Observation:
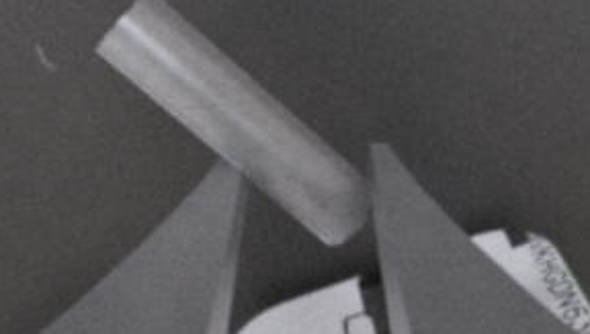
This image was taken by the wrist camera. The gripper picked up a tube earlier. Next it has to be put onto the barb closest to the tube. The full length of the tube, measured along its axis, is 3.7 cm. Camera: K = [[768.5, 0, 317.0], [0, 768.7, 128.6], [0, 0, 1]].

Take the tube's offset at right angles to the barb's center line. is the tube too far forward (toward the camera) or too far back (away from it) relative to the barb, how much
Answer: too far forward, 2.7 mm
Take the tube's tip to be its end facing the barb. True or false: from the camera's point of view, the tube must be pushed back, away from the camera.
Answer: True
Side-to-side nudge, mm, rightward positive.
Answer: -0.6 mm
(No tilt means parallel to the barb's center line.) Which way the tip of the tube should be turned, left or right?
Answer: It should be turned to the left.
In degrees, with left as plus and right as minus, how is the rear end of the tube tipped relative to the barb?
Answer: +25°
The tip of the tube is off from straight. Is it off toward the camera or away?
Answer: toward
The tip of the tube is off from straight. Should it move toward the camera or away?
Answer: away
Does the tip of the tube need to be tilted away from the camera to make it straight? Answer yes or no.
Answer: yes
